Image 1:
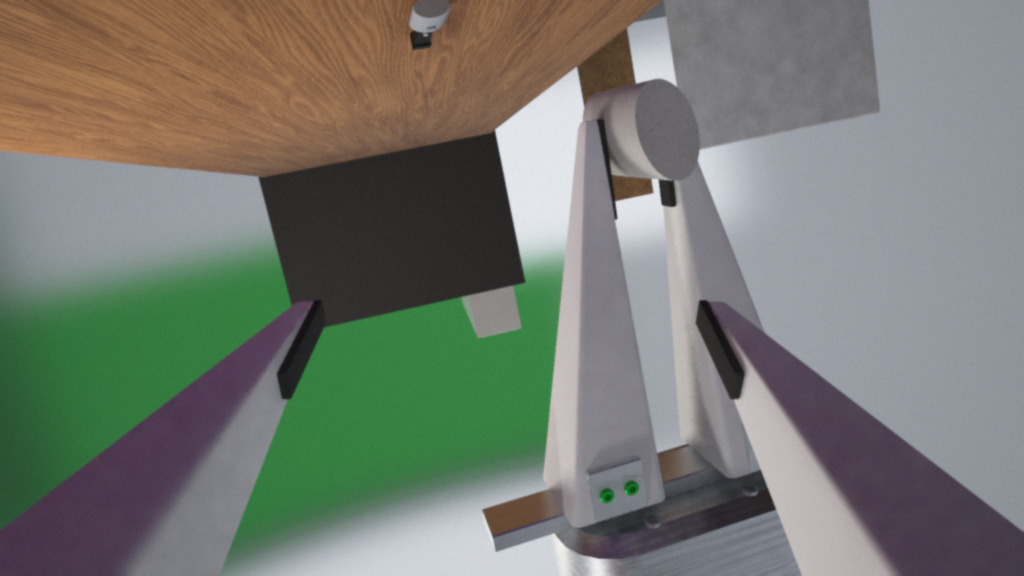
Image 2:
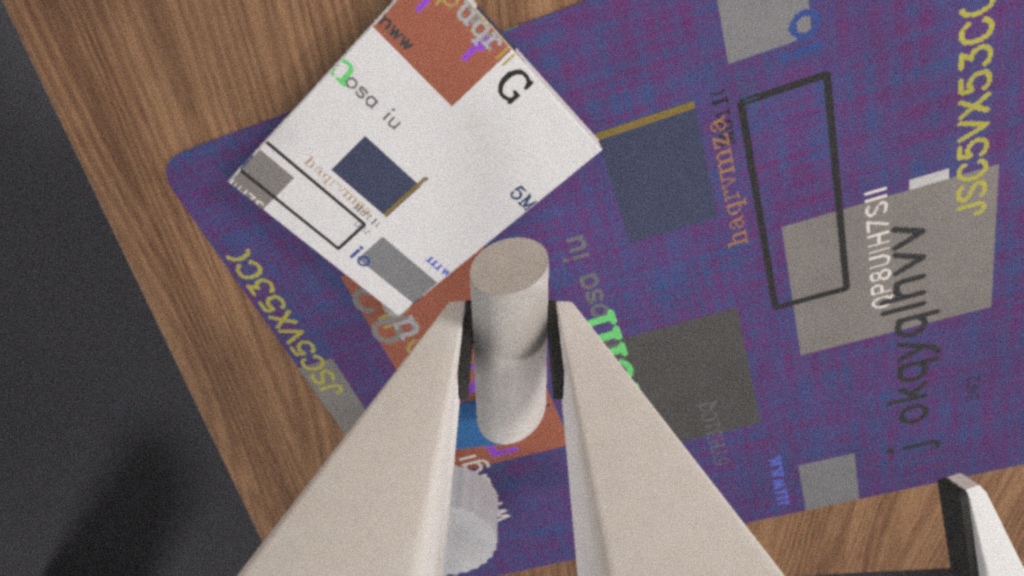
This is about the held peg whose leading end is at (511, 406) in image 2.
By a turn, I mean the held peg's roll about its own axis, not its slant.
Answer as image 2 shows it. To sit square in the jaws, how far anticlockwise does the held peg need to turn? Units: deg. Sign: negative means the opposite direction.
12.6
